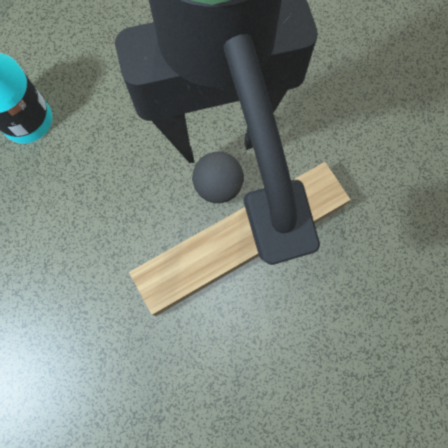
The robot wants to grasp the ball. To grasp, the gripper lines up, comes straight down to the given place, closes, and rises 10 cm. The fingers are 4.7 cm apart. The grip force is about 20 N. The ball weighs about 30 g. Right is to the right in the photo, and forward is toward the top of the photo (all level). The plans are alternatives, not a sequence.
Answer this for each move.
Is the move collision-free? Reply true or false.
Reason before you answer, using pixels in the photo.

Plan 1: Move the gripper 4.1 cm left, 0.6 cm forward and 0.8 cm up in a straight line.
Path of the gripper's tip: (219, 153) to (172, 143)
Height above the table: 2.5 cm to 3.2 cm
Nothing is in the way.
Answer: true

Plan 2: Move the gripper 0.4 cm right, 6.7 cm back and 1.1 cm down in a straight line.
Path of the gripper's tip: (219, 153) to (224, 229)
Height above the table: 2.5 cm to 1.4 cm
After 0.4 cm, a finger hits the ball at (194, 167).
Answer: false
